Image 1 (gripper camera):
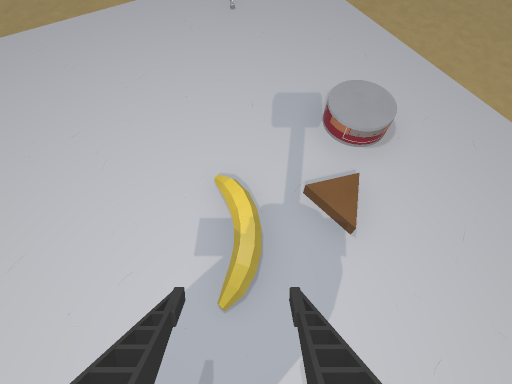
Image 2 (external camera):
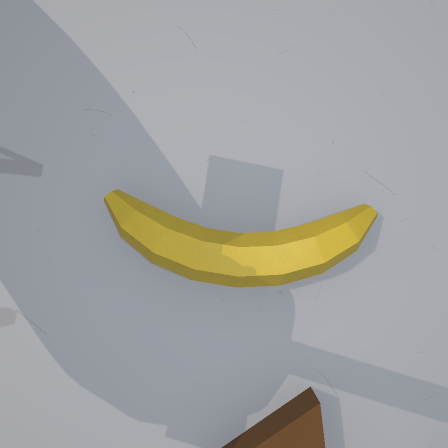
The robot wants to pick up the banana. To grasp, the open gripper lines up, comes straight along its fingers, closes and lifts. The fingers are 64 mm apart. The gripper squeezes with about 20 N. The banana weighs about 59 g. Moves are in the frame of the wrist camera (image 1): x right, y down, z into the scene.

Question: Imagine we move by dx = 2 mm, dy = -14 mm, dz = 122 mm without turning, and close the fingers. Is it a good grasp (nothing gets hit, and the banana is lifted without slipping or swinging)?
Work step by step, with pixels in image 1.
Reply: Open fingertips: [216, 238] and [277, 238]
Their height above the table: 7 mm
Way in: clear.
The fingers overlap it by 28 mm from their tips.
Width at the pads: 28 mm
Once gripped, the pads press on it head-on.
Weight: about 59 g
Center of mass: [240, 230]
The pads can hold that.
Answer: Yes

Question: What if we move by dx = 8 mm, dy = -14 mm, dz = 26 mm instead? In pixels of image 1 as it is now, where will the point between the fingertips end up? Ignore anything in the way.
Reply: [251, 260]

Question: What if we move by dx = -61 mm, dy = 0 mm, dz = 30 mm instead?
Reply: [155, 278]

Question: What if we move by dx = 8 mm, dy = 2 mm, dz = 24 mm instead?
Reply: [250, 283]

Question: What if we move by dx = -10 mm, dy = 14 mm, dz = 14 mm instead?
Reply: [223, 307]

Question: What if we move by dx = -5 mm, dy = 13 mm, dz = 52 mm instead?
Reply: [235, 287]

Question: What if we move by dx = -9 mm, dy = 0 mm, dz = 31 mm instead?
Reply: [227, 278]

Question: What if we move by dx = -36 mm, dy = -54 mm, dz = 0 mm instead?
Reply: [178, 205]

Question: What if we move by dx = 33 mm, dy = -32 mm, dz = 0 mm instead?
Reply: [291, 241]
